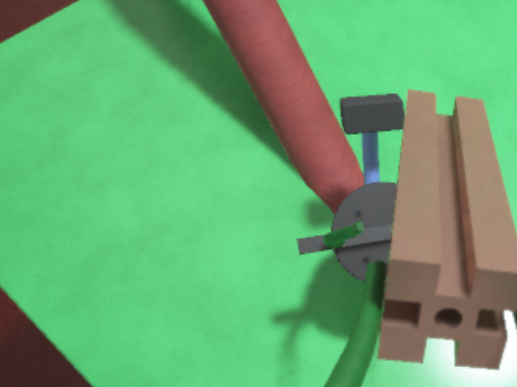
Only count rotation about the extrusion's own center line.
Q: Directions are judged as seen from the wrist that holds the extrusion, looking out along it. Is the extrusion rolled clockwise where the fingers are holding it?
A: yes
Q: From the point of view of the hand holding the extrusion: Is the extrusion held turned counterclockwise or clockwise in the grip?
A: clockwise
